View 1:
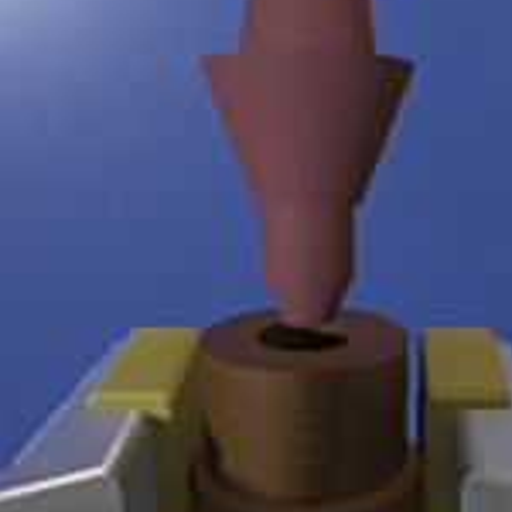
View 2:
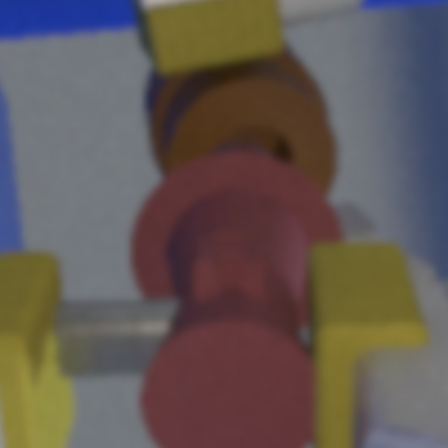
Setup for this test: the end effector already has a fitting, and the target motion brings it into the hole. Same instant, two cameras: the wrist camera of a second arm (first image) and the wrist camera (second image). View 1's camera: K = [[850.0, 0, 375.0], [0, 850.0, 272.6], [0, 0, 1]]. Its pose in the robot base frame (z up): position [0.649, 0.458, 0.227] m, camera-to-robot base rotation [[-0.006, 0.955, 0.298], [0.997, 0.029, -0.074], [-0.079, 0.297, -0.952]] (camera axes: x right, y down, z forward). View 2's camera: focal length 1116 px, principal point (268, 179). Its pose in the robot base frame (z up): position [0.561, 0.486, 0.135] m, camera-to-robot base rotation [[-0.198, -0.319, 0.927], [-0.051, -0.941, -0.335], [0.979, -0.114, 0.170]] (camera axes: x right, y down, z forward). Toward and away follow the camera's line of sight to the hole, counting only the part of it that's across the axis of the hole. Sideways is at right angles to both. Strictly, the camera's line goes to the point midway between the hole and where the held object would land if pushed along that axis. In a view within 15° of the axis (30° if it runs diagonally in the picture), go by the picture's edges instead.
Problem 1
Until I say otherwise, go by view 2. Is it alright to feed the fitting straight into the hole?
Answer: No. Tilt the fitting's rear end 7° to the right, pivoting on its tip. Move the fitting 1.5 mm to the right. Then push it straight in.
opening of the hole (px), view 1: (305, 335)
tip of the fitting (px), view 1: (307, 322)
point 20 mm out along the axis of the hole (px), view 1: (303, 117)
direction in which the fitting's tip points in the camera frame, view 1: [-0.01, 0.99, 0.11]
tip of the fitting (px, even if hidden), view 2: (240, 167)
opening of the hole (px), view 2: (253, 163)
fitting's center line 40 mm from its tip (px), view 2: (234, 339)
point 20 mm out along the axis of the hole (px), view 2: (281, 228)
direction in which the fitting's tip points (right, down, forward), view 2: [-0.01, -0.35, 0.94]
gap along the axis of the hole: 0.8 mm
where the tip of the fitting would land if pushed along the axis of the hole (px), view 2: (239, 164)
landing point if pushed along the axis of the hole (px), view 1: (307, 330)
